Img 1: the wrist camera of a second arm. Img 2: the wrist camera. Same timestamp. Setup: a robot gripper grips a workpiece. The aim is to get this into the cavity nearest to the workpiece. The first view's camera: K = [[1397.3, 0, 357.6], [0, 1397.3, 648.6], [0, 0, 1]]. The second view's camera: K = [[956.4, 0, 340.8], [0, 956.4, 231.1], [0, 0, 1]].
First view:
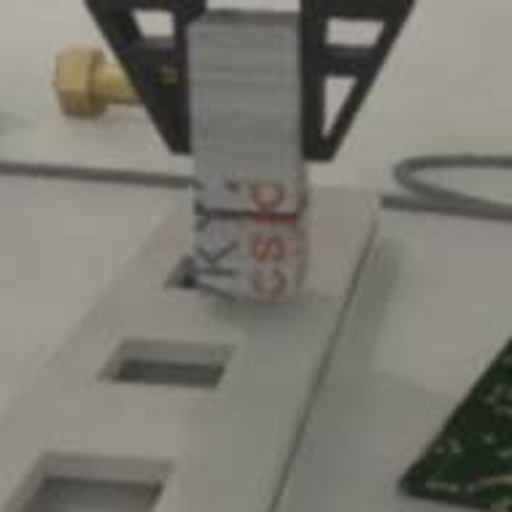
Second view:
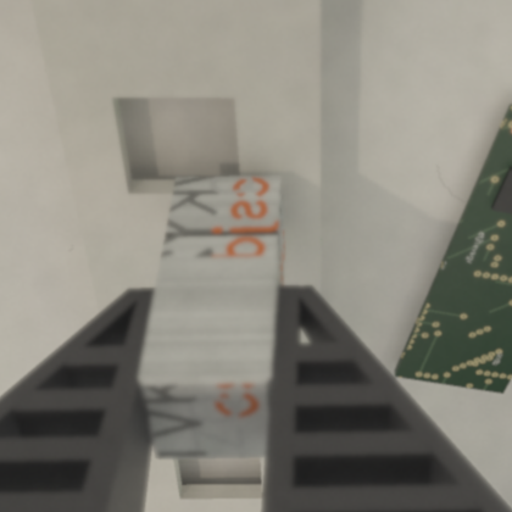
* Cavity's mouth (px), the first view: (222, 274)
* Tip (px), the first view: (254, 285)
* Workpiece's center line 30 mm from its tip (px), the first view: (251, 81)
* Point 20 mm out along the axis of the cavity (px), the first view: (219, 148)
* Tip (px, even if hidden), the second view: (232, 214)
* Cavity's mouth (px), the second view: (179, 147)
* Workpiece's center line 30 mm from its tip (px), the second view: (216, 367)
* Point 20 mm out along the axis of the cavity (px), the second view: (161, 239)
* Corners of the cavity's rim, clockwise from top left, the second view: (112, 97), (234, 97), (241, 193), (128, 193)
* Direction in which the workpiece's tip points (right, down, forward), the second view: [-0.02, -0.65, 0.76]
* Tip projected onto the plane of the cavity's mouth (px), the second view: (233, 205)
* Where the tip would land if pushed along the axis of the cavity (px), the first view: (254, 298)

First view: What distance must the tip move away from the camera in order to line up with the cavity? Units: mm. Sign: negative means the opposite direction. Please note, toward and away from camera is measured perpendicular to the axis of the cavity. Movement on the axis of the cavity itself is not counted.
11.8

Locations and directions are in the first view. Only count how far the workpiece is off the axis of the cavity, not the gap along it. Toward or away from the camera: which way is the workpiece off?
Toward the camera

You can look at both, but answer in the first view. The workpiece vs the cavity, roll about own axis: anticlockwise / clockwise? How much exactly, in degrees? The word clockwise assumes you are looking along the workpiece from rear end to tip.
Anticlockwise, 1°

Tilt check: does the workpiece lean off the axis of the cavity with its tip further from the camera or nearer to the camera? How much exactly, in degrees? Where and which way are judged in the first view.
0°

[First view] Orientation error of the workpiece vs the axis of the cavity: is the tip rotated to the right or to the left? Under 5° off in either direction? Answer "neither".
neither

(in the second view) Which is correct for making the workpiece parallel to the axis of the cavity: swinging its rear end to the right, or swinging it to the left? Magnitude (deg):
0°
